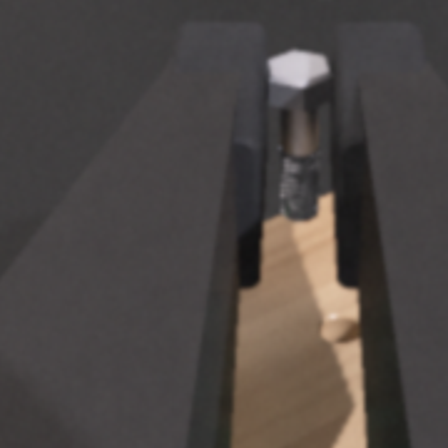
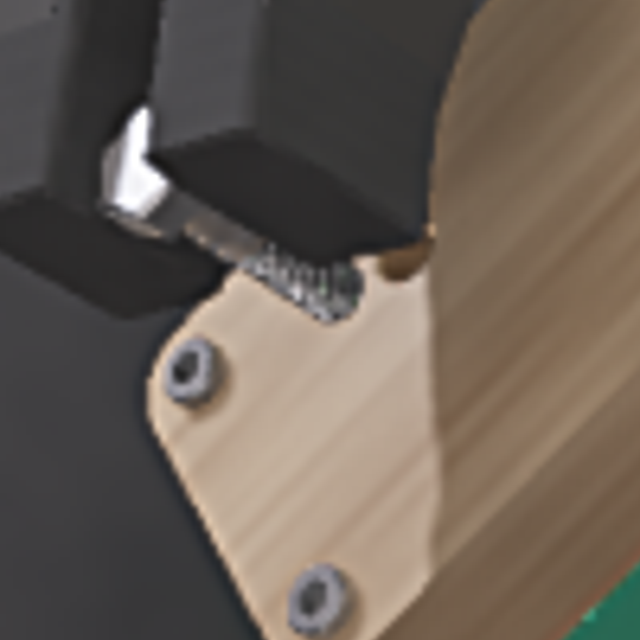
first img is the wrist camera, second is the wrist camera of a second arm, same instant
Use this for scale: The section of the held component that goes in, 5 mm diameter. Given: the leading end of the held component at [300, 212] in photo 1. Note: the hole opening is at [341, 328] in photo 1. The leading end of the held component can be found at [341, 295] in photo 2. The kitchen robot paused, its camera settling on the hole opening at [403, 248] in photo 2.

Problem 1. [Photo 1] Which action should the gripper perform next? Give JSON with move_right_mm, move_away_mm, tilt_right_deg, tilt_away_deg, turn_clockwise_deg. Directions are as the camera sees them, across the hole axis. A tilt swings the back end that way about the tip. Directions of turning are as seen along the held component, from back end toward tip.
{"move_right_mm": 5.4, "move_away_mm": -9.8, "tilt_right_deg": 0, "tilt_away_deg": 2, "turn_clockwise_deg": 0}
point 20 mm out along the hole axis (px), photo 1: [344, 199]
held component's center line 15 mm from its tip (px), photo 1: [299, 113]
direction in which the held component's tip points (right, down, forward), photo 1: [0.01, 0.89, 0.46]
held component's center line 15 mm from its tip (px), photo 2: [203, 203]
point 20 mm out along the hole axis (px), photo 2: [226, 136]
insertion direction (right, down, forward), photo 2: [0.70, 0.48, 0.52]
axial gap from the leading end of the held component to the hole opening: 11 mm
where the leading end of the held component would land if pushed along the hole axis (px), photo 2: [443, 357]
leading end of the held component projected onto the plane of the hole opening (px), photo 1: [300, 281]
